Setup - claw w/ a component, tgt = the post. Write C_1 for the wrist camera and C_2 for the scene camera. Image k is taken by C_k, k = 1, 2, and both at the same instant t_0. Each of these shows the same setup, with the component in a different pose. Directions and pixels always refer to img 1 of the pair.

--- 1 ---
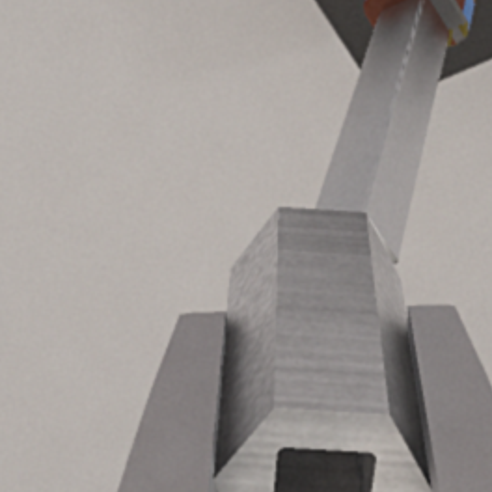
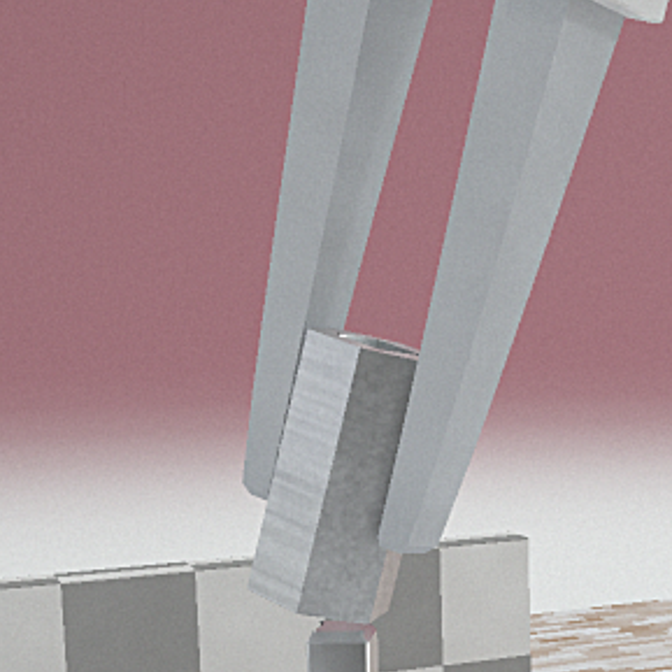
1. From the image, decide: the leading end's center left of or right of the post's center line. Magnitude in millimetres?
left, 3.7 mm
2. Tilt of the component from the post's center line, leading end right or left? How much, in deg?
left, 10 deg
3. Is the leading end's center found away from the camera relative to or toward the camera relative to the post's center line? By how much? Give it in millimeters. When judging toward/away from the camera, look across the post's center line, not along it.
away, 1.5 mm

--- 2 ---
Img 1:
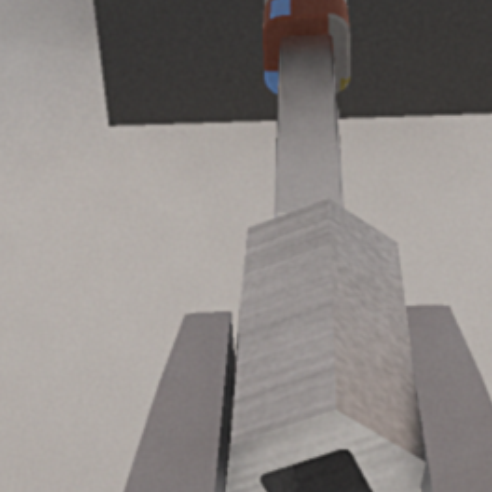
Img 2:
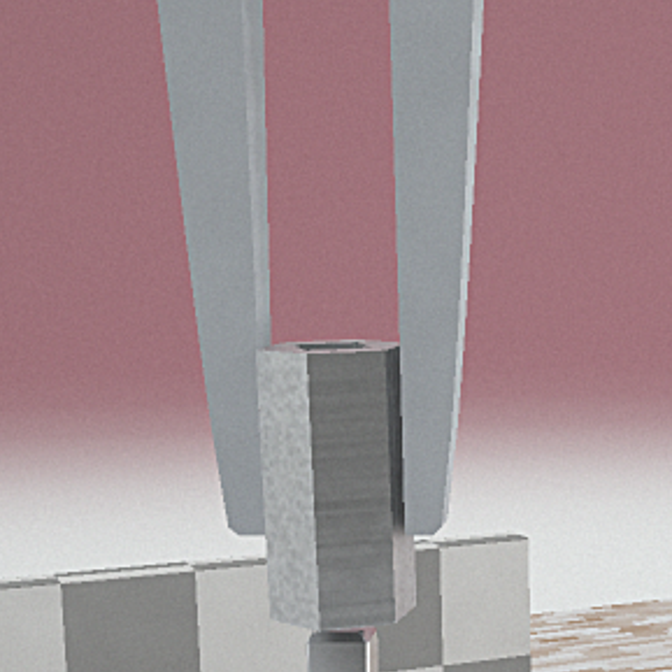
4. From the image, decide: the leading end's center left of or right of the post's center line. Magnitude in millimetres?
right, 0.9 mm
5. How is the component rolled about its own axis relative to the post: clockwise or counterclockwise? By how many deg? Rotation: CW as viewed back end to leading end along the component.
counterclockwise, 21 deg
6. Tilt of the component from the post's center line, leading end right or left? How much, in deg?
0 deg
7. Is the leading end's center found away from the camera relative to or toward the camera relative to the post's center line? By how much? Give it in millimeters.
away, 1.8 mm

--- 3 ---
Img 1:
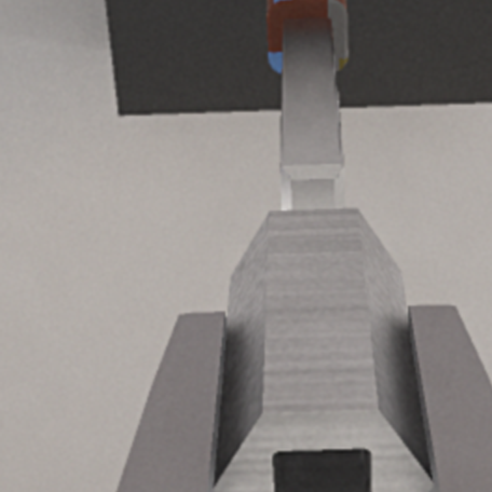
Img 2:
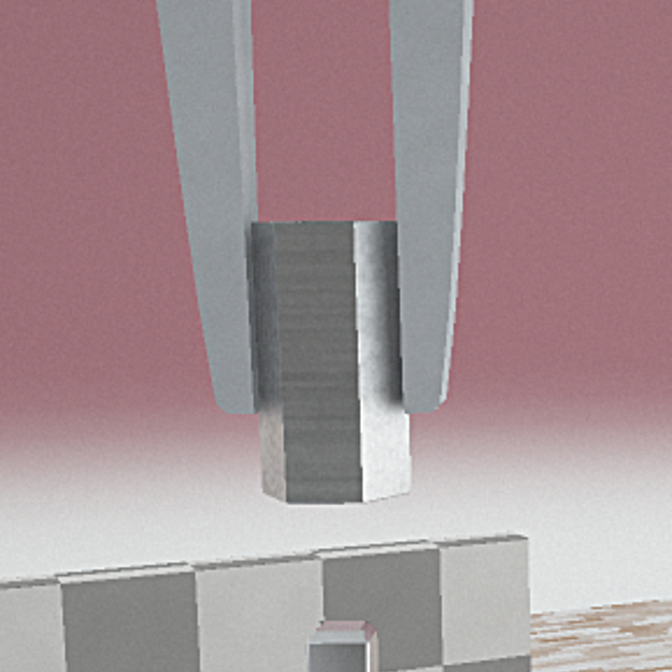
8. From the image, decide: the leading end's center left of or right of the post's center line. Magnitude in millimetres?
0.0 mm
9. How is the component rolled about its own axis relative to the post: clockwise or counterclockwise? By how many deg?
0 deg
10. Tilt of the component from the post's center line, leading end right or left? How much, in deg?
0 deg
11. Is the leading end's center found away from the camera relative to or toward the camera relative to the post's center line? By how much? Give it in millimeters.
0.0 mm

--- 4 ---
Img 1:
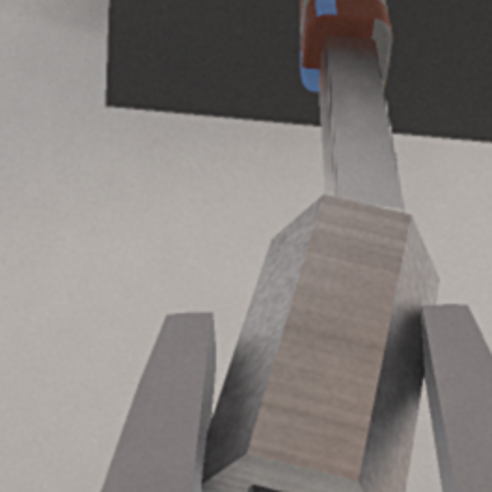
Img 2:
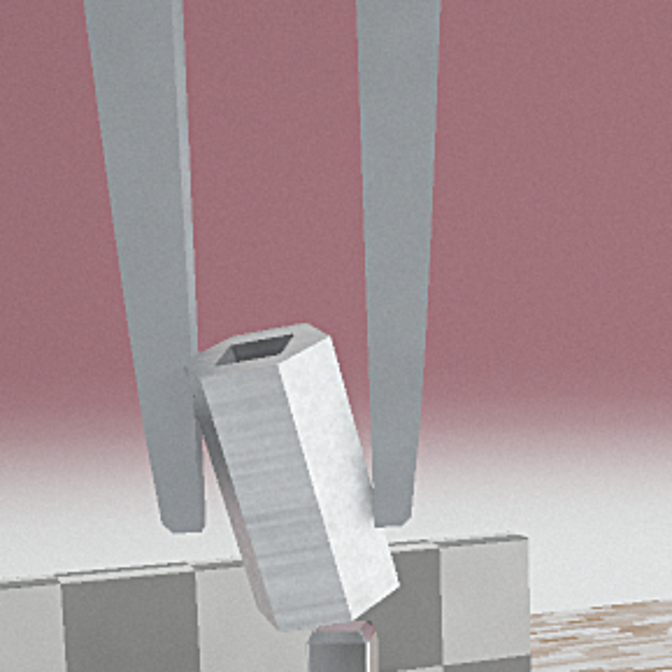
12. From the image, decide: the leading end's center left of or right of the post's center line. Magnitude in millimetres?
left, 1.7 mm
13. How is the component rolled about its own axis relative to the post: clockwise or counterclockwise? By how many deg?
clockwise, 3 deg
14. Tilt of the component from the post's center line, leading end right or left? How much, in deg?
right, 13 deg
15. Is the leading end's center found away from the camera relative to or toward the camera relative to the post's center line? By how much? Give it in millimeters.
toward, 0.4 mm

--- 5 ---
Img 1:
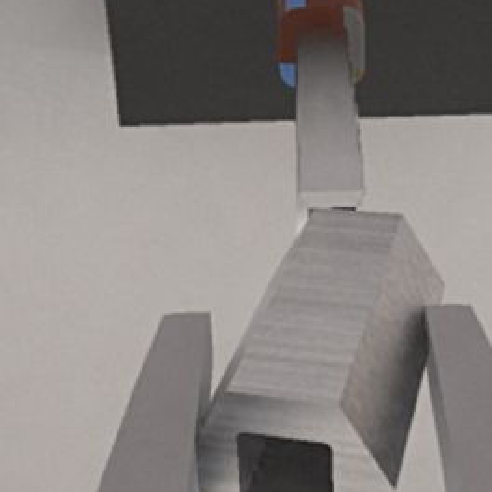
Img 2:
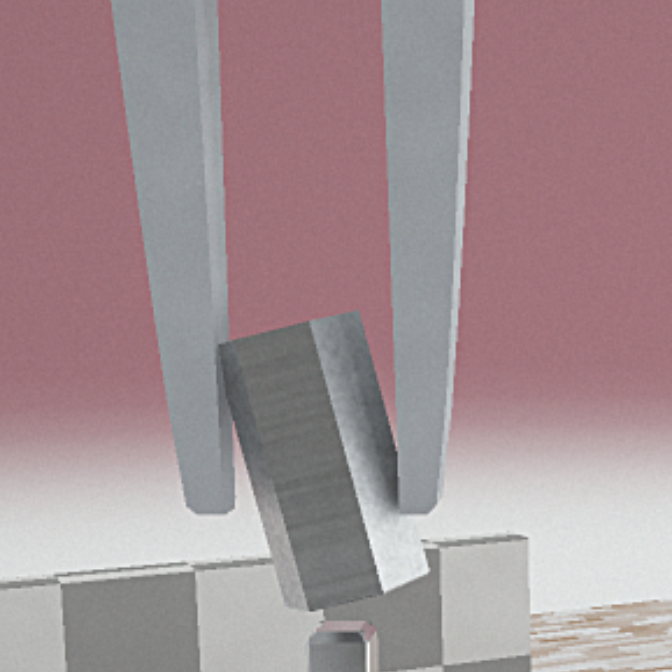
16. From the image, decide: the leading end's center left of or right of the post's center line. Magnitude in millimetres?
right, 3.2 mm
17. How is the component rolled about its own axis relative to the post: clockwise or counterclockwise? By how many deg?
0 deg
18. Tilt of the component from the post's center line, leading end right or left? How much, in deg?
right, 13 deg
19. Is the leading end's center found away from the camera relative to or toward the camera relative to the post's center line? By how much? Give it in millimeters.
away, 3.9 mm

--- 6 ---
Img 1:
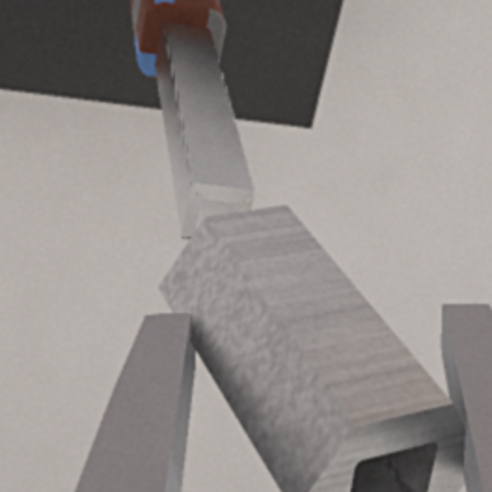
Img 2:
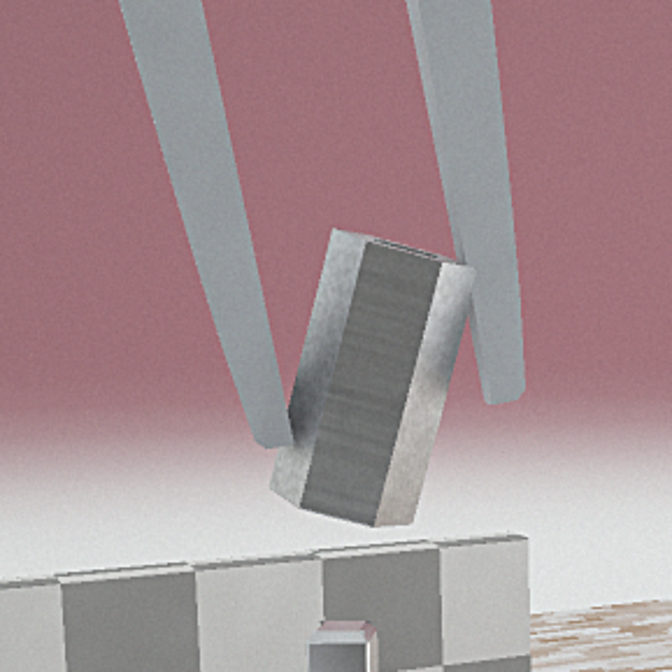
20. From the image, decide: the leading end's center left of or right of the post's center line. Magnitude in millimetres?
right, 1.1 mm
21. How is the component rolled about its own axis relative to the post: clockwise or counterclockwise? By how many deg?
counterclockwise, 6 deg
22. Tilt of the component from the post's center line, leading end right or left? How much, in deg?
left, 15 deg
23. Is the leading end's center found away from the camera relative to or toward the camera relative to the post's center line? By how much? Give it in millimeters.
toward, 2.6 mm
